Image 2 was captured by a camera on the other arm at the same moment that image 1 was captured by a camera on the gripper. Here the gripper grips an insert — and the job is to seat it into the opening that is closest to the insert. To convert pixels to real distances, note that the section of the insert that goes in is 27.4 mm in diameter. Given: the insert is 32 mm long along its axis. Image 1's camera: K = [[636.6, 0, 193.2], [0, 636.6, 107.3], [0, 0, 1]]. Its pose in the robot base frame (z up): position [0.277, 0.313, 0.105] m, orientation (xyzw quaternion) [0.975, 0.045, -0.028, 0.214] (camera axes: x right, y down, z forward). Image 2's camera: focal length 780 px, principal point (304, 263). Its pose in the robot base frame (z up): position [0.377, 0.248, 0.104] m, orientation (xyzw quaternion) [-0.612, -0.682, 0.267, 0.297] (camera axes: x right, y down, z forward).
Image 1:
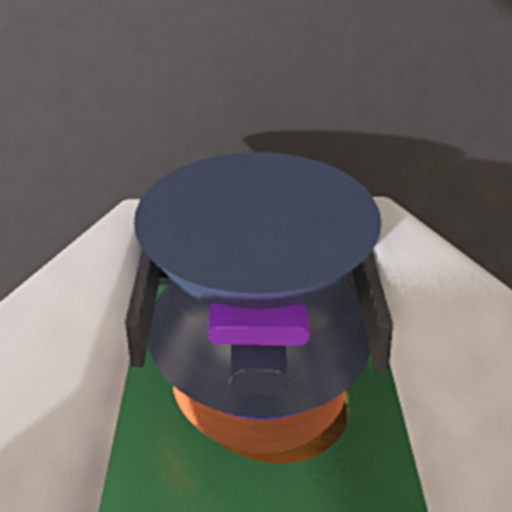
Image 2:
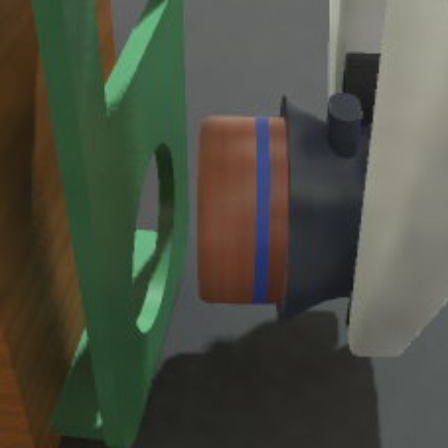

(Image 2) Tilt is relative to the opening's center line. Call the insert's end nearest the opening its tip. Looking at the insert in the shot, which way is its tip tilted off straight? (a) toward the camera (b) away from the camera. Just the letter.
a

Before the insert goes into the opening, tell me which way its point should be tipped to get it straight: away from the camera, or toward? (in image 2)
Away

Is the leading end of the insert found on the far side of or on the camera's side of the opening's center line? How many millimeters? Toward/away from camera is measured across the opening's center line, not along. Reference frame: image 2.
1.4 mm to the camera's side

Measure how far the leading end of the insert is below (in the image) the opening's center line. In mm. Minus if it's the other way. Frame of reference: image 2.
-4.8

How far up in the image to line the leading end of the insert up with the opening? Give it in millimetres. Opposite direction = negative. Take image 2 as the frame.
-4.8

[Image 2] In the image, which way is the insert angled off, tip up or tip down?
Tip down

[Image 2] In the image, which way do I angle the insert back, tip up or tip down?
Tip up
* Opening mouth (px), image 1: (266, 386)
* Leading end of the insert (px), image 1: (258, 378)
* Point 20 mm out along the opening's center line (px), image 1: (281, 294)
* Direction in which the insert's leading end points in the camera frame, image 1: [0.06, 0.91, 0.41]
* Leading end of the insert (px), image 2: (201, 210)
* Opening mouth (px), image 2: (155, 238)
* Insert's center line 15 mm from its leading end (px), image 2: (302, 212)
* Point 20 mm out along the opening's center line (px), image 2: (289, 252)
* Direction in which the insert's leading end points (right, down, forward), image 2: [-1.00, -0.01, -0.09]
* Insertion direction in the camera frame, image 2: [-0.99, -0.11, 0.00]
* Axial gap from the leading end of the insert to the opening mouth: 6.5 mm
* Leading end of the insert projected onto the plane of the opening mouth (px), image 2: (157, 205)
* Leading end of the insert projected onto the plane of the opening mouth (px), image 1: (254, 407)
